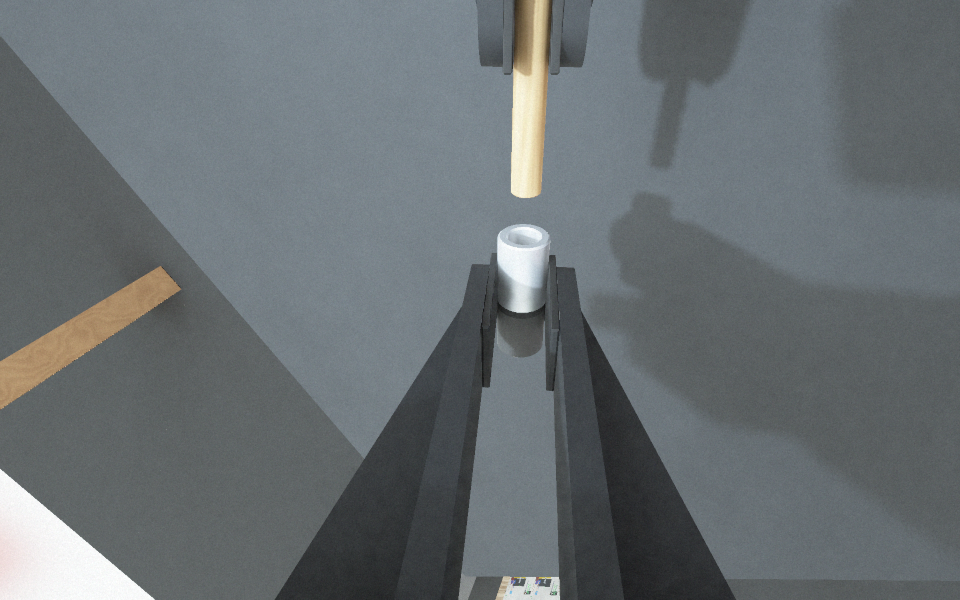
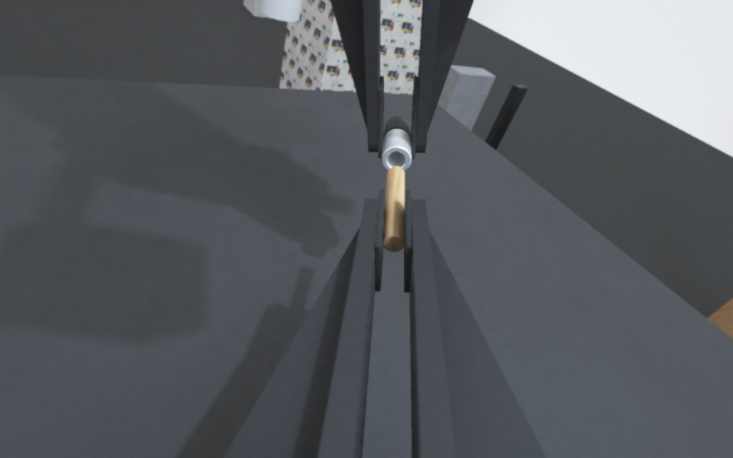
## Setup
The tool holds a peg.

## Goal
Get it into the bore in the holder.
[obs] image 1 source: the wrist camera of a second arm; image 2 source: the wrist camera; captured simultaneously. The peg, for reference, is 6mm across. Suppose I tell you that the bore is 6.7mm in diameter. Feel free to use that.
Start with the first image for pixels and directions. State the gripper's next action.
It's lined up and straight, so guide it straight in.
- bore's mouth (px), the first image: [524, 235]
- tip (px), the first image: [525, 192]
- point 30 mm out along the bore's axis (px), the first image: [530, 85]
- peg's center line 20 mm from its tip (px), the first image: [530, 86]
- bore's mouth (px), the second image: [396, 160]
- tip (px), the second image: [395, 173]
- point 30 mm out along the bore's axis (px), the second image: [394, 205]
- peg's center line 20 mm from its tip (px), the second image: [394, 204]
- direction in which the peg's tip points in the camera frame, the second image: [0.07, -0.59, 0.80]
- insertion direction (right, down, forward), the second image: [0.07, -0.59, 0.80]
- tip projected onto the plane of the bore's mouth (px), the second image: [396, 160]
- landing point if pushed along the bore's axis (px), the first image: [524, 235]
